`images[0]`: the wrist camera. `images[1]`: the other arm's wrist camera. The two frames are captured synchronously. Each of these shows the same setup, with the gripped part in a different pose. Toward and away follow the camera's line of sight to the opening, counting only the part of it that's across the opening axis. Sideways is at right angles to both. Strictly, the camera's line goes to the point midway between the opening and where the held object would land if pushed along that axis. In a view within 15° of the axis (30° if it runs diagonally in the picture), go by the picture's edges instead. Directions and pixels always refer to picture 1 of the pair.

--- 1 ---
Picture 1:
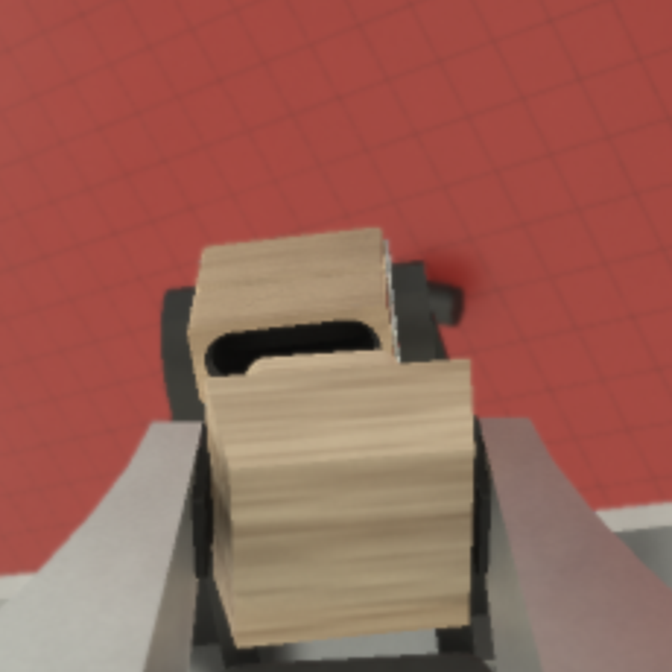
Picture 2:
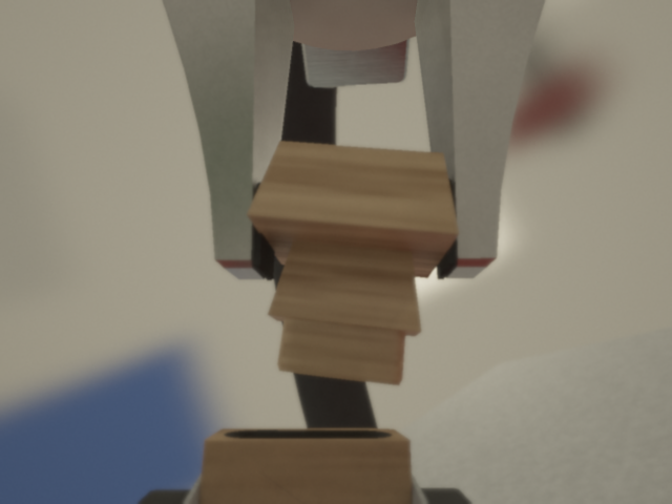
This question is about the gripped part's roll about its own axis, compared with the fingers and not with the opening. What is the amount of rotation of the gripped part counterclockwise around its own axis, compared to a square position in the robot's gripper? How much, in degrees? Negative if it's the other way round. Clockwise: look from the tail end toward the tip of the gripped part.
0

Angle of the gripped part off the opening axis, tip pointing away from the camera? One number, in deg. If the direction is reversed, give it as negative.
1

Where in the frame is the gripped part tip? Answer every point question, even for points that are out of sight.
(322, 369)

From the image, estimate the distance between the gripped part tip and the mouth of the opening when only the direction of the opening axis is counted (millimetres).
7.6 mm

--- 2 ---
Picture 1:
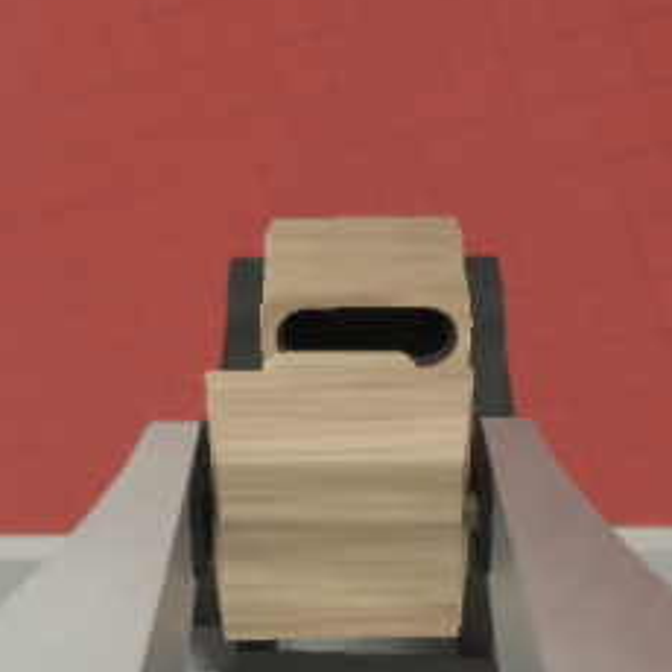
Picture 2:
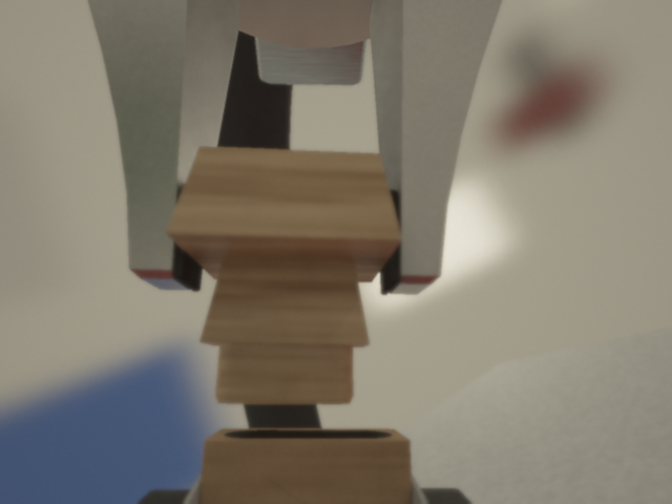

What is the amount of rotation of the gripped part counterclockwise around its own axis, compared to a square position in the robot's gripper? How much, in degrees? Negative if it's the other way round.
0

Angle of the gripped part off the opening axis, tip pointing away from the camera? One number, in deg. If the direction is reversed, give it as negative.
0

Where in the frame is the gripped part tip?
(340, 367)

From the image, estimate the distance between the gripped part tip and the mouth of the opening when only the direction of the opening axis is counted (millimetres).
4.2 mm

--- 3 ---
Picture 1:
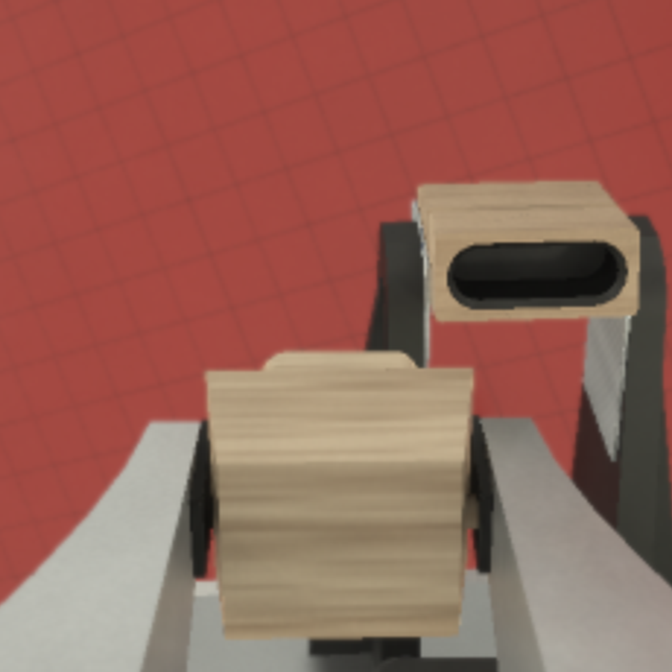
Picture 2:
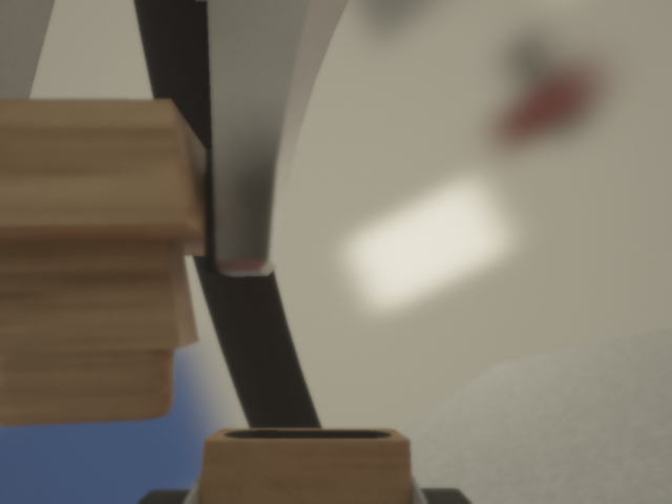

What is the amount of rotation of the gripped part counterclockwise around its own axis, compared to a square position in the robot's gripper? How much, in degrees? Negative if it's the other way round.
0

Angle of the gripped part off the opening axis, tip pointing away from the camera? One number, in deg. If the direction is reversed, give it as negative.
-8

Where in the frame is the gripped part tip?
(340, 367)

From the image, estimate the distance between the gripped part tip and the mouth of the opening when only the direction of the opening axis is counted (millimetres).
3.1 mm

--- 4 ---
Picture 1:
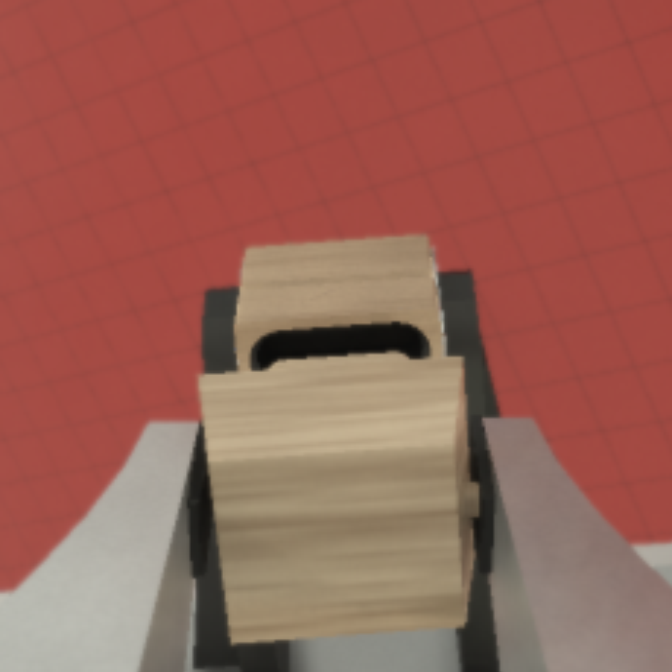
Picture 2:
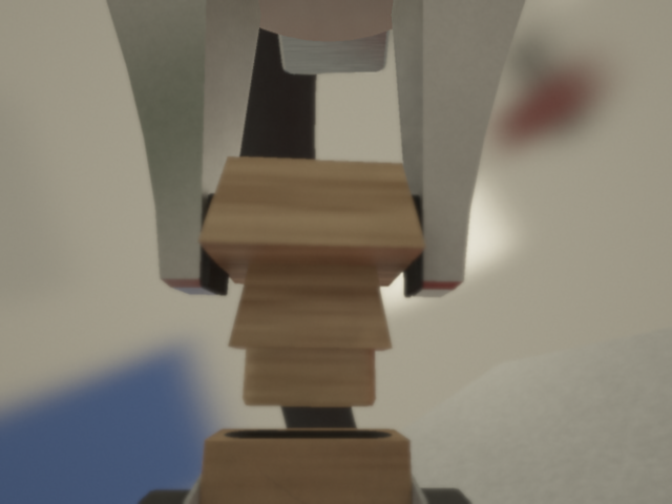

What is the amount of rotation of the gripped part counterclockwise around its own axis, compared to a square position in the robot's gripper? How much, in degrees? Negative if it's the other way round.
4

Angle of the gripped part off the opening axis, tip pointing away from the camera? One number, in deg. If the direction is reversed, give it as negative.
0

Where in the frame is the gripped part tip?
(339, 371)

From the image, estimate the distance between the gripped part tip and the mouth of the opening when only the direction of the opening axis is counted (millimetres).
3.8 mm

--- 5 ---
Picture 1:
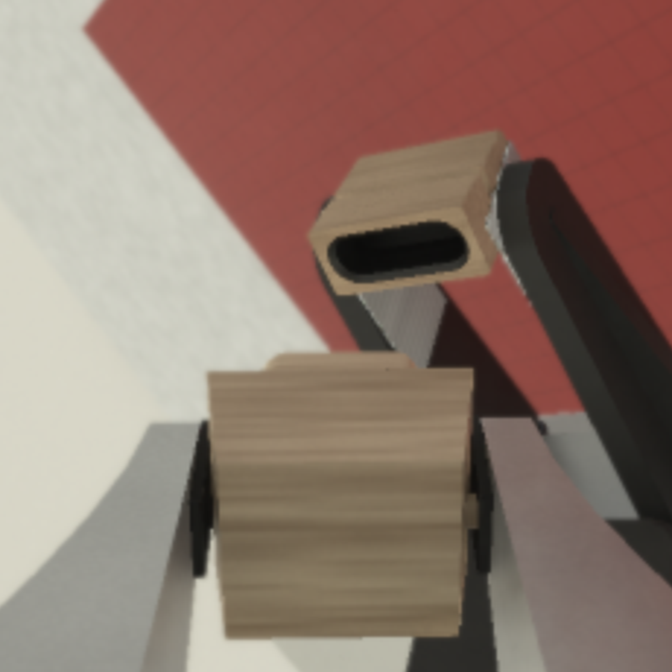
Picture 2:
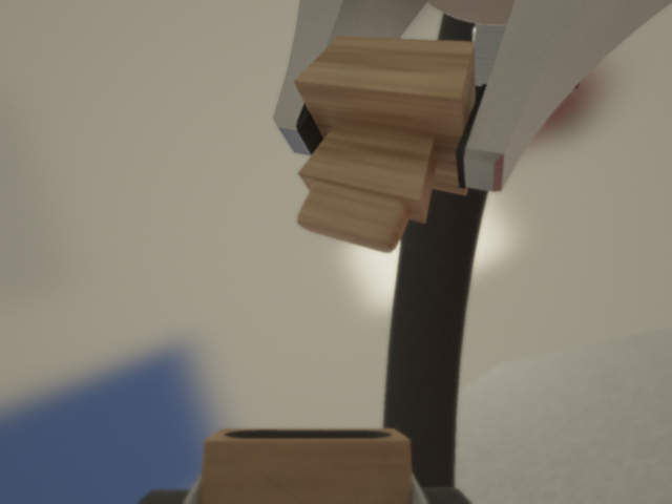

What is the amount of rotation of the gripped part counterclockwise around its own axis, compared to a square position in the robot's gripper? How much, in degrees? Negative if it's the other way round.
0

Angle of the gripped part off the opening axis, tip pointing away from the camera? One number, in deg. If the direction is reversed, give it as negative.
17

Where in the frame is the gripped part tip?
(340, 367)

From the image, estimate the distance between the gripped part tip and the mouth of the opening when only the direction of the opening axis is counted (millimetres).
30.9 mm

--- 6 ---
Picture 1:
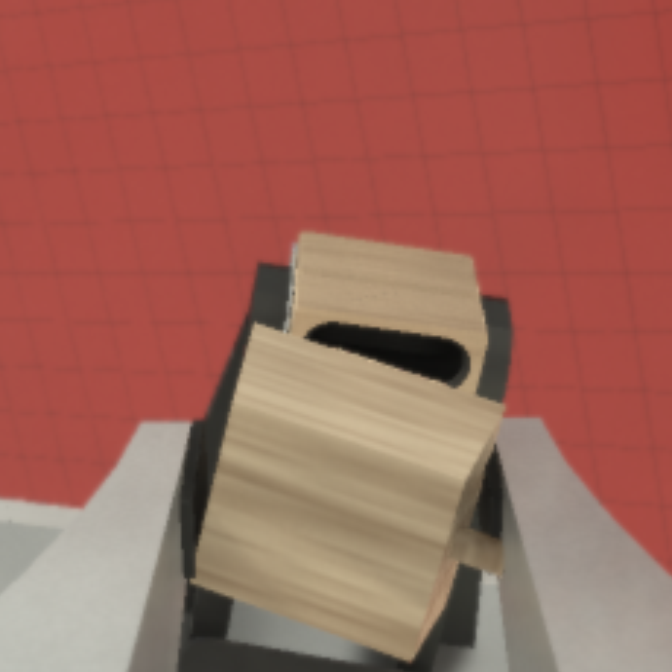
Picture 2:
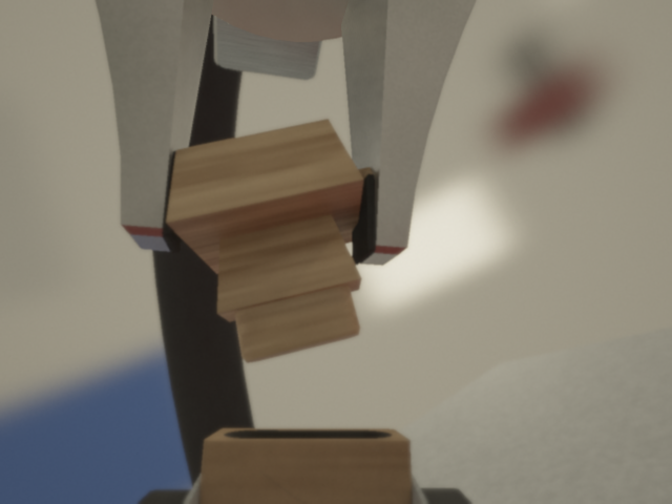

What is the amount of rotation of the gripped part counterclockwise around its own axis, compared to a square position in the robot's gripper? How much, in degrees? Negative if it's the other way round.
-14

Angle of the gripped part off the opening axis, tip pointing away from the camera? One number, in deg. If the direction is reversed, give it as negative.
7

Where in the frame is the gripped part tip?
(385, 381)

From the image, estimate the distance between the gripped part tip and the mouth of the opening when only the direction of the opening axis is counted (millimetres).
12.1 mm
